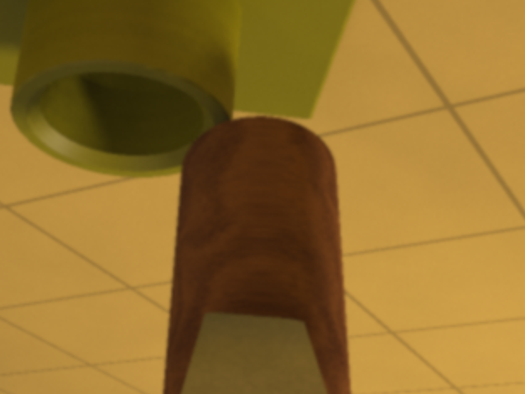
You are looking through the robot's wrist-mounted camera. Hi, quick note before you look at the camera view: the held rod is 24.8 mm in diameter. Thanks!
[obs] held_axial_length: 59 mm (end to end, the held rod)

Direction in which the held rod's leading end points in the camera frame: [0.09, -0.73, 0.68]
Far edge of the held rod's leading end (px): (249, 229)
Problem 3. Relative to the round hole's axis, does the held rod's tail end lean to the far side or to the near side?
Near side
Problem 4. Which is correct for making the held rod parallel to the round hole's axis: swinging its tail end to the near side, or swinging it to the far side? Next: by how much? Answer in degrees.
Far side, 19°
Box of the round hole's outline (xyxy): [38, 79, 203, 165]
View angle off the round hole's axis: 60°
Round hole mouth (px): (120, 125)
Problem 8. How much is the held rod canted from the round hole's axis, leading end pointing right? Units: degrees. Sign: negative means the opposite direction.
-1
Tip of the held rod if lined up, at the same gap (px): (116, 159)
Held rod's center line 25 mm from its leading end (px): (257, 293)
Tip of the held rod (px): (258, 176)
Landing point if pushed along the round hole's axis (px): (260, 142)
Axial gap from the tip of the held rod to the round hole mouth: 6 mm
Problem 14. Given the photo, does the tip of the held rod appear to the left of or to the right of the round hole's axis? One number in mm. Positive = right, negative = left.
23
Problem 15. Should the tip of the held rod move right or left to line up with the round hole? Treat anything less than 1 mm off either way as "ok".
Left
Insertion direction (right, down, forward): [0.11, -0.91, 0.39]
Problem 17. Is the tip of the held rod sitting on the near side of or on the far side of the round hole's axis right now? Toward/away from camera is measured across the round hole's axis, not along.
Far side
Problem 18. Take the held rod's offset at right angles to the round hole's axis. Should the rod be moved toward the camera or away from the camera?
toward the camera
